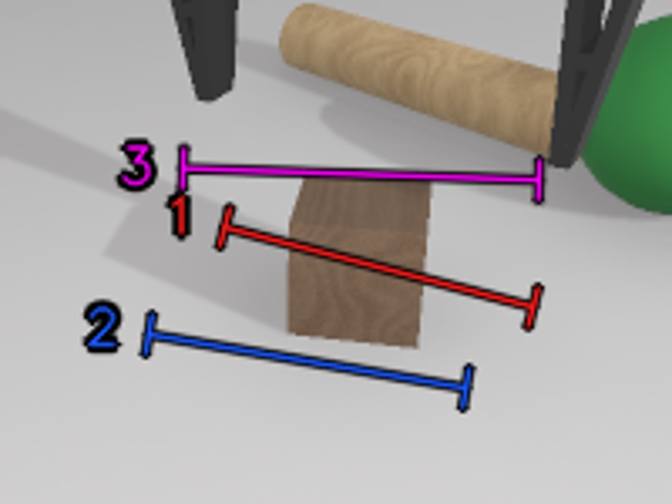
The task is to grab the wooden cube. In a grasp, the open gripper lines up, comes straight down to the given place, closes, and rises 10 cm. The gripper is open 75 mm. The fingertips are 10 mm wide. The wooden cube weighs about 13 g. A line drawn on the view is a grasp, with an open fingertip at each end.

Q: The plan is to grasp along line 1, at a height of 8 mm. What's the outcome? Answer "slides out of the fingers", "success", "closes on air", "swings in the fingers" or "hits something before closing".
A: success
